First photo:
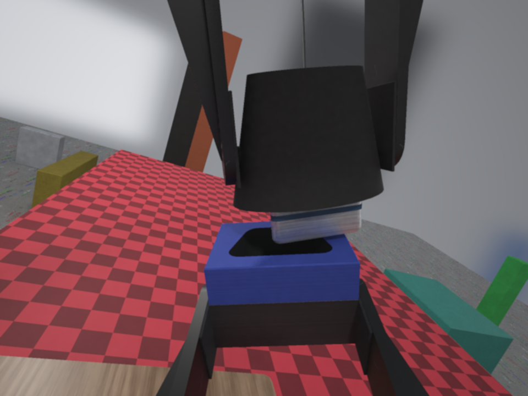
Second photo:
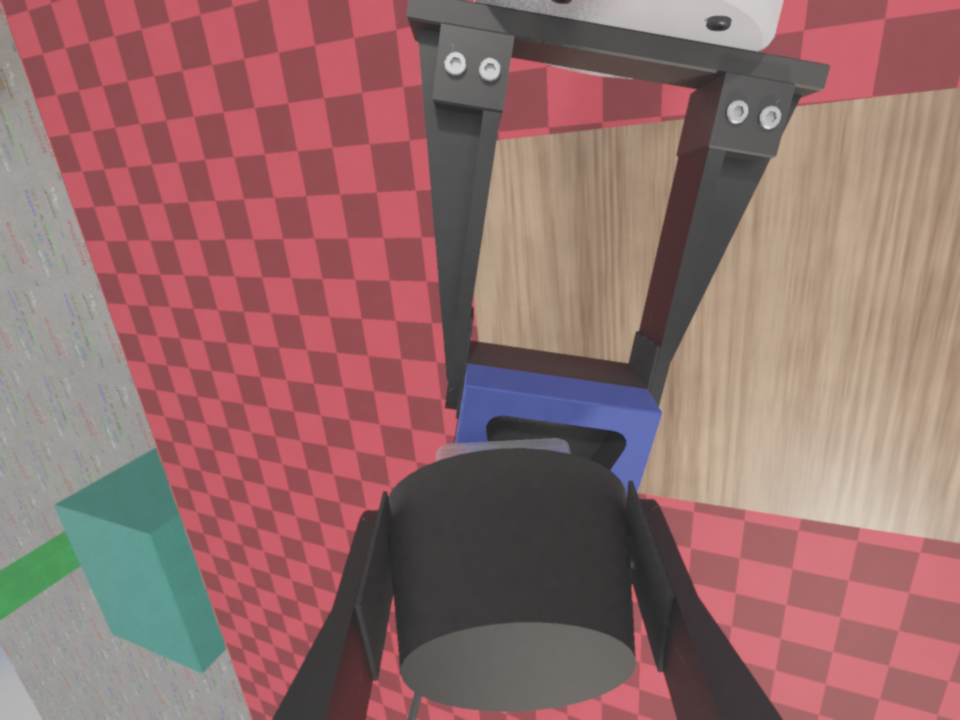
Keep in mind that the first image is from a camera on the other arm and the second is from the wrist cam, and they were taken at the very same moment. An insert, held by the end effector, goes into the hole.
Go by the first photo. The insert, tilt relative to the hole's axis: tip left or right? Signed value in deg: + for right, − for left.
1
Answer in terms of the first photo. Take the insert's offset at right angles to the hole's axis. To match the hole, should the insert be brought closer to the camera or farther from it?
Closer
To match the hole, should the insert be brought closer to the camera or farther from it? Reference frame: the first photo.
Closer
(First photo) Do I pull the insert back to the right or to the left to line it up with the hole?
left
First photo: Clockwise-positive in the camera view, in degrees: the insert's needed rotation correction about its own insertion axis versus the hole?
12°
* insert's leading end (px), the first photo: (310, 227)
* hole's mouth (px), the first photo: (279, 239)
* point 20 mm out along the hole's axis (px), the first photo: (276, 188)
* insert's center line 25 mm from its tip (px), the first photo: (308, 162)
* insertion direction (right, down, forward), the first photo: [0.06, 0.94, 0.32]
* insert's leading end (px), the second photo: (503, 471)
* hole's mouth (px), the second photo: (550, 461)
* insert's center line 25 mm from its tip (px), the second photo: (508, 540)
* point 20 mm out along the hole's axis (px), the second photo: (560, 510)
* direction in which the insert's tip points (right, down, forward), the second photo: [0.00, -0.39, 0.92]
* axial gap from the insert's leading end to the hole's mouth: 3 mm
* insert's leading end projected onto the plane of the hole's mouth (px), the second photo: (503, 465)
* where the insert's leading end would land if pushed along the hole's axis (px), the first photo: (310, 234)
